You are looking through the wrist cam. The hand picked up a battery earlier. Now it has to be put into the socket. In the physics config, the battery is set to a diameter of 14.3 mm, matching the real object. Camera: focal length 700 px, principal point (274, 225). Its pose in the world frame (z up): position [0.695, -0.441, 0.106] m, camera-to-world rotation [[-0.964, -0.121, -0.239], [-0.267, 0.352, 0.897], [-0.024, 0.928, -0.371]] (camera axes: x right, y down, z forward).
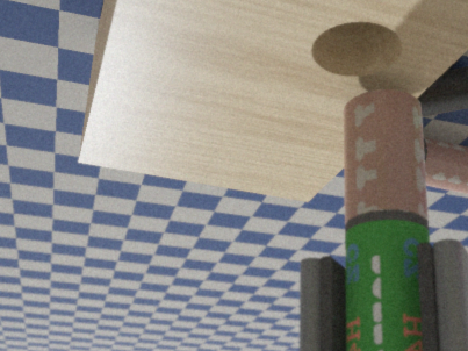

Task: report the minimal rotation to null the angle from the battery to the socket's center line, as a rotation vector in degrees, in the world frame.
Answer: [0, 0, 0]
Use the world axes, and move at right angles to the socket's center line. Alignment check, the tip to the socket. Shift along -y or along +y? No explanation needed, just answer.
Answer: -y
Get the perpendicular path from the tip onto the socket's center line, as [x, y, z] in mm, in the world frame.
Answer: [9.2, -10.7, 0.0]
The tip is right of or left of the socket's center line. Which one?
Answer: Right
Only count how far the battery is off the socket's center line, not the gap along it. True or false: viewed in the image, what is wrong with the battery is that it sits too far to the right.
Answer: True
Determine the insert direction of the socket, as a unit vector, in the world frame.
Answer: [0.00, 0.00, -1.00]
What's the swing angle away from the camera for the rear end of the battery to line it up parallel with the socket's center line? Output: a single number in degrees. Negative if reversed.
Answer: 0
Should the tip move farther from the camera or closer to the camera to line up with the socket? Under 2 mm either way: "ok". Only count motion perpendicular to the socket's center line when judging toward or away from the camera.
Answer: Closer
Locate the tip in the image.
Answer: (381, 109)
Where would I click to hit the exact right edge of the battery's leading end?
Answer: (421, 106)
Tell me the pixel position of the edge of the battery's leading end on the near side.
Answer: (381, 87)
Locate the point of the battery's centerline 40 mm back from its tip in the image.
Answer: (389, 320)
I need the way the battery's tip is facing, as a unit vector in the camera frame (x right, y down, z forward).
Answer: [0.02, -0.93, 0.37]
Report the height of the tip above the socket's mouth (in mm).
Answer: 3.5 mm
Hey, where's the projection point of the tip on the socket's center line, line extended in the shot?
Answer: (356, 68)
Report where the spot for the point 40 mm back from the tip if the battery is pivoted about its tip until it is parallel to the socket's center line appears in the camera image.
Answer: (389, 320)
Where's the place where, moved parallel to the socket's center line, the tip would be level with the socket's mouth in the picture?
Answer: (381, 92)
